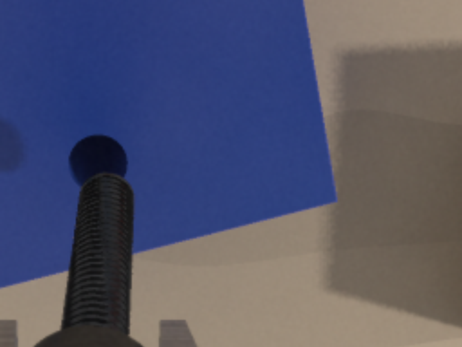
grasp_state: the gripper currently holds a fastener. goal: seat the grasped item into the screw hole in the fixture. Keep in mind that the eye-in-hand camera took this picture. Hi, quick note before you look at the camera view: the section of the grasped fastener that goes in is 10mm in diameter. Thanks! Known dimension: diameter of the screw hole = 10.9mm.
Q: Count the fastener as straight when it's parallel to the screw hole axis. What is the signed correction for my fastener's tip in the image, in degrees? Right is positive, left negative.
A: -3°

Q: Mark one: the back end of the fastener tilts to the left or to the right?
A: left

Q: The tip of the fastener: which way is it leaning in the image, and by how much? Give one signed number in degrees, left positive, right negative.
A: -3°

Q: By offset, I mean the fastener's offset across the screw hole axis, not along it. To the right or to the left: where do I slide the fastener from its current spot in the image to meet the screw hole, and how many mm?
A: To the left, 1 mm

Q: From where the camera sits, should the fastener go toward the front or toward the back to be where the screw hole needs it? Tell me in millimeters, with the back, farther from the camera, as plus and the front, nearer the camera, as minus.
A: -3 mm

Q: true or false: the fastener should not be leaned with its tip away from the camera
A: false

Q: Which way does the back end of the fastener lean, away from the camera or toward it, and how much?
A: Away from the camera, 8 degrees.

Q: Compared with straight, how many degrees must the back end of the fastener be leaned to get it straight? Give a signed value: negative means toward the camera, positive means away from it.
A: -8°
